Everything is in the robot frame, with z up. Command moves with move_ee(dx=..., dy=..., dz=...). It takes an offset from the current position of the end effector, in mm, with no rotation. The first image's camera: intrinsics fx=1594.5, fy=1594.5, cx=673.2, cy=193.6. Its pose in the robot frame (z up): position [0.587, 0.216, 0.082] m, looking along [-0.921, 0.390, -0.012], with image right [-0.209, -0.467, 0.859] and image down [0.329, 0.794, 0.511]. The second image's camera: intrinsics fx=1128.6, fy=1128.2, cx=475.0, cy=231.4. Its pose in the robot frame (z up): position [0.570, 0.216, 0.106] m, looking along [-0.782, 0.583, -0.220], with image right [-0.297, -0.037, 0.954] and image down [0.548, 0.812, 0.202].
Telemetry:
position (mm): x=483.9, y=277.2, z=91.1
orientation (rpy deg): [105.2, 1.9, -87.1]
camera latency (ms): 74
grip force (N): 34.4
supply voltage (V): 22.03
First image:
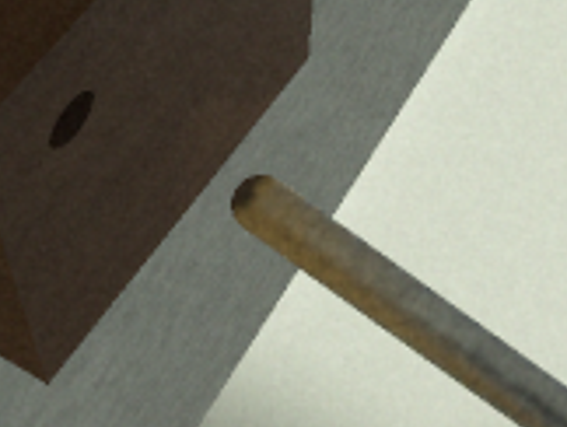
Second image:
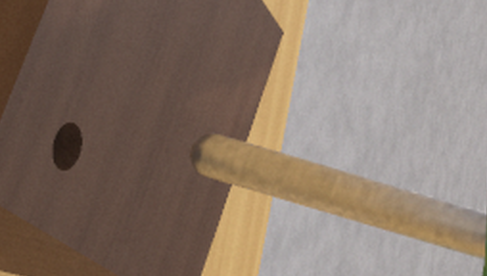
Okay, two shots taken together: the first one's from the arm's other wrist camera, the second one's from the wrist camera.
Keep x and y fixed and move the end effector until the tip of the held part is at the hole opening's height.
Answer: move_ee(dx=0.0, dy=0.0, dz=-11.3)
